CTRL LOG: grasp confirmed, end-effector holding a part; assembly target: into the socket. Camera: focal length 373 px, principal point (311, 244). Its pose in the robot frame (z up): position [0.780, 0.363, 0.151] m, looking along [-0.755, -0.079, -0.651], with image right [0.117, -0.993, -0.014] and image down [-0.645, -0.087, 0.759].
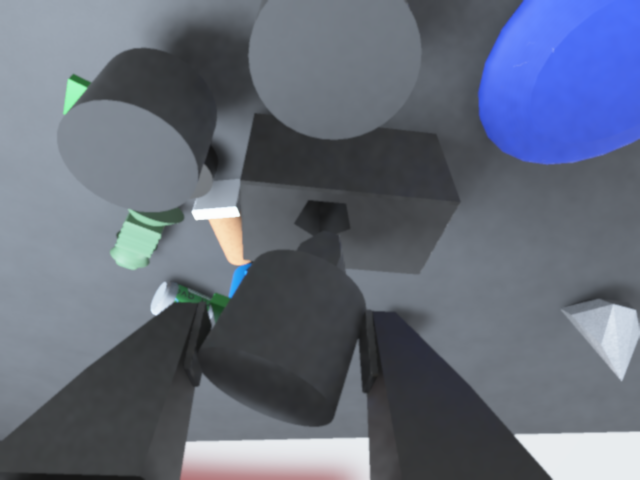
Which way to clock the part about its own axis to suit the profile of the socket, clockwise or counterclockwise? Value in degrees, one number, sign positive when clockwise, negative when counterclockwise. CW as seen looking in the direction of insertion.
3
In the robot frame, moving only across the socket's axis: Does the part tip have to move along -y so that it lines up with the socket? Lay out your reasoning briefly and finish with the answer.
Move right ≈ -2.4 mm, along [0.16, -0.99, 0.00]
Move to the far side ≈ 2.4 mm, along [-0.99, -0.16, 0.00]
y: -2.4 × -0.99 + 2.4 × -0.16 = 2.0 mm
Answer: no
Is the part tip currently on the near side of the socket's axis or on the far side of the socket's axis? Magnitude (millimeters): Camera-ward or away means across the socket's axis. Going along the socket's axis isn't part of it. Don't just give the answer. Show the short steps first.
Tip at (330, 240), socket at (323, 219)
Gap along the axis ≈ 13.0 mm
Pushed straight in, it lands at (329, 215)
Its miss has a component of 4.2 px to the near side
Scale that way ≈ 1.78 px/mm
Offset = 4.2 / 1.78 = 2.4 mm
Answer: 2.4 mm to the near side
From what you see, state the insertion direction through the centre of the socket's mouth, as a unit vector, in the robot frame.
[0.00, 0.00, -1.00]
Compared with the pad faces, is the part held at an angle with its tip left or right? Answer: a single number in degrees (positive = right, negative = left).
19
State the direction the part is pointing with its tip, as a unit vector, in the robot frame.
[0.00, -0.33, -0.95]
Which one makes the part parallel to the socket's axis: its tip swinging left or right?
left
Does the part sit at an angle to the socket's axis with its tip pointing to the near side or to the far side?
far side
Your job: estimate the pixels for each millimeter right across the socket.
2.5
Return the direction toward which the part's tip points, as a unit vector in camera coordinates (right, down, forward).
[0.34, -0.69, 0.64]
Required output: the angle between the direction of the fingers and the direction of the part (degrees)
19
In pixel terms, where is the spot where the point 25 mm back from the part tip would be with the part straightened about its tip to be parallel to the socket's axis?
(331, 297)
